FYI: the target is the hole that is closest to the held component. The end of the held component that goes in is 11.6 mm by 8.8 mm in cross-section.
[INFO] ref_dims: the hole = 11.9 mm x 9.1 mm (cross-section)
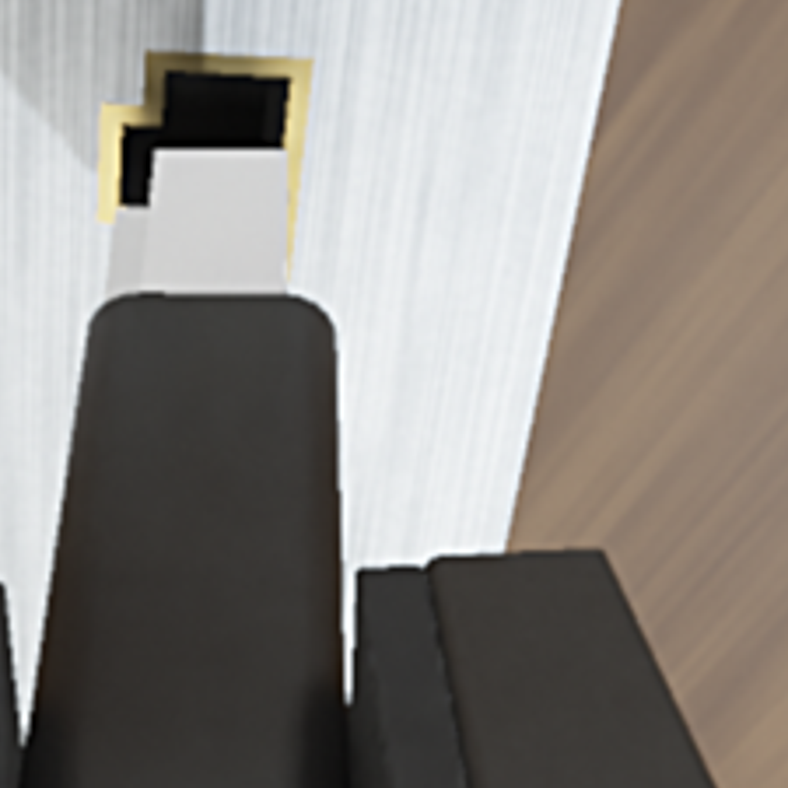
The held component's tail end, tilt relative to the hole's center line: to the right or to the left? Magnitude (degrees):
left, 3.0°

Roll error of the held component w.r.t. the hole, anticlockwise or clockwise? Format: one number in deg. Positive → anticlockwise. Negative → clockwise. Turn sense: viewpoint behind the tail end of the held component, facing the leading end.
4.8

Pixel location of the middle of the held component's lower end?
[223, 247]

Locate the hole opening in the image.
[220, 170]

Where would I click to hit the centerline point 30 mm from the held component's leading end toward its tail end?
[200, 641]

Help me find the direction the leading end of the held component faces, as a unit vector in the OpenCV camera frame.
[0.04, -0.63, 0.77]

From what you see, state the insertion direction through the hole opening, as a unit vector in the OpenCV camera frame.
[-0.01, -0.63, 0.77]

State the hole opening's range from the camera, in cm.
11.2 cm

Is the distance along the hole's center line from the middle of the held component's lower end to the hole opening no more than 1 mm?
no

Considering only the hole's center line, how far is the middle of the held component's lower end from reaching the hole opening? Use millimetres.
8 mm

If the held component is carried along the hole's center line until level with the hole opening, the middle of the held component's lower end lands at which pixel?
[220, 170]
